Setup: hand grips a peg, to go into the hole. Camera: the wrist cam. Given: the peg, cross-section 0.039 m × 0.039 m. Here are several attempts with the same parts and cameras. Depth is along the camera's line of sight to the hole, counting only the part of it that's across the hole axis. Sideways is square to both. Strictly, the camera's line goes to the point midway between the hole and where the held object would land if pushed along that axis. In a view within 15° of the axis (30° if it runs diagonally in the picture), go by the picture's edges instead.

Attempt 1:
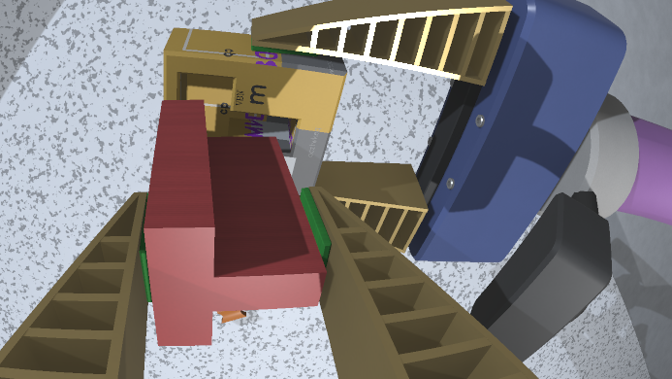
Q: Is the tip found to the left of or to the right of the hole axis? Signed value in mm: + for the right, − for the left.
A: -5.3

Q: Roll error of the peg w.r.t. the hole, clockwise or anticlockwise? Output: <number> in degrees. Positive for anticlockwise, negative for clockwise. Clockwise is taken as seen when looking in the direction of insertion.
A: 3

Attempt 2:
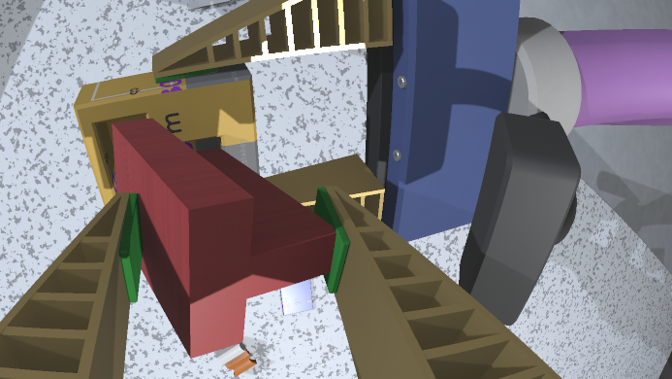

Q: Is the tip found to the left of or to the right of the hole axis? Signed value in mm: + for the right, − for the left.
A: 1.4

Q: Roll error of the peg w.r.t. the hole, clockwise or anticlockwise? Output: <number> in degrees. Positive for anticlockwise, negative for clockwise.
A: -11

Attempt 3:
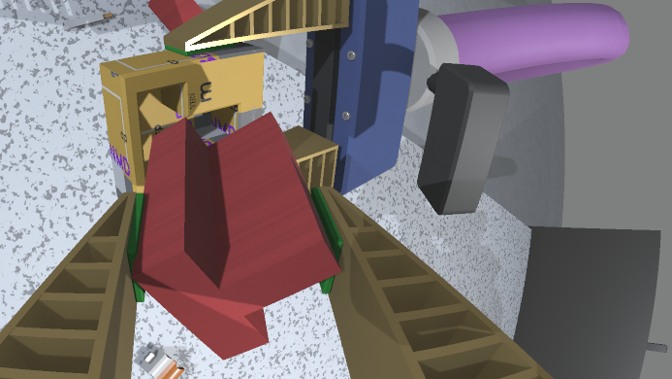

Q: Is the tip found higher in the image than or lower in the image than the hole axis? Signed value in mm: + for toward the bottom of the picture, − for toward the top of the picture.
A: -2.4

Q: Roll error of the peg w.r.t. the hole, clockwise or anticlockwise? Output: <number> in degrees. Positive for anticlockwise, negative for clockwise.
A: 31
